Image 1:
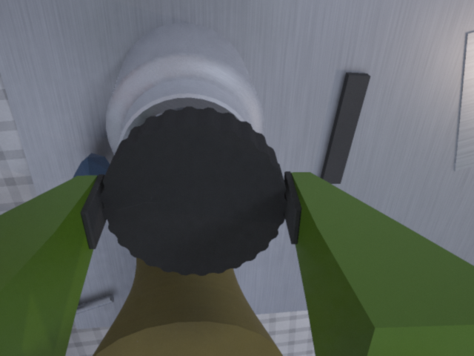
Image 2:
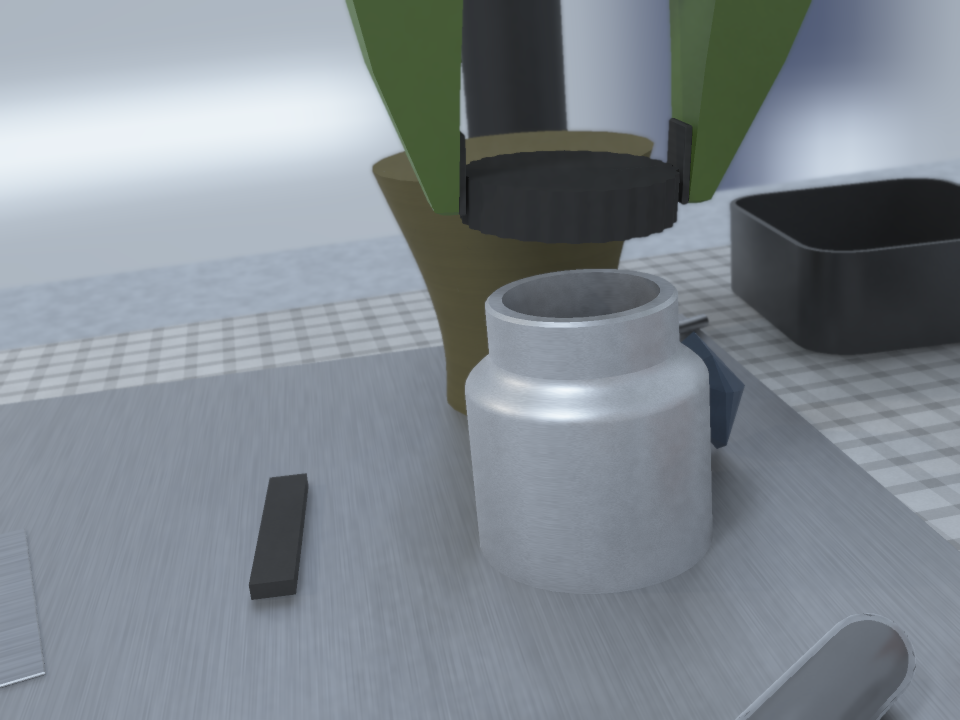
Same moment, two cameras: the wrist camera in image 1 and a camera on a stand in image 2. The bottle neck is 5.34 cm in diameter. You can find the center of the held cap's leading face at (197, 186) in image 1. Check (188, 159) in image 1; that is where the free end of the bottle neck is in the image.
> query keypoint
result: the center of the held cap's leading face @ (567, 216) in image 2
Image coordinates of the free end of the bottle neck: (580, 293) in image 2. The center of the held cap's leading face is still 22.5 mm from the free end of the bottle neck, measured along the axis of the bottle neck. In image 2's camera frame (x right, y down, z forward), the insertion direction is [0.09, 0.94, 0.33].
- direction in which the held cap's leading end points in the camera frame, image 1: [-0.04, -0.53, 0.85]

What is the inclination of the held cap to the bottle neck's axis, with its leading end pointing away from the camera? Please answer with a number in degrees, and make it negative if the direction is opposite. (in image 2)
+1
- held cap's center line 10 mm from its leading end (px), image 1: (195, 203)
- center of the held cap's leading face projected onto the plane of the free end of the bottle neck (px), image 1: (194, 153)
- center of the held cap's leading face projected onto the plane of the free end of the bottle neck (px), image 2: (573, 297)
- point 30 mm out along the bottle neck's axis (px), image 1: (189, 206)
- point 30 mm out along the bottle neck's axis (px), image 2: (573, 186)

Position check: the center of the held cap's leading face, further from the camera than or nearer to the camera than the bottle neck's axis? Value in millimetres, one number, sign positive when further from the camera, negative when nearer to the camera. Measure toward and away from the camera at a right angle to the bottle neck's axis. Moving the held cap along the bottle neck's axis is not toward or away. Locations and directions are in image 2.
-3

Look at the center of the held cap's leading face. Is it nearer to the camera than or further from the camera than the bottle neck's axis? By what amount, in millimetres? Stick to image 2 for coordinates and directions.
3 mm nearer
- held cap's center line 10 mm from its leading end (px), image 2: (568, 179)
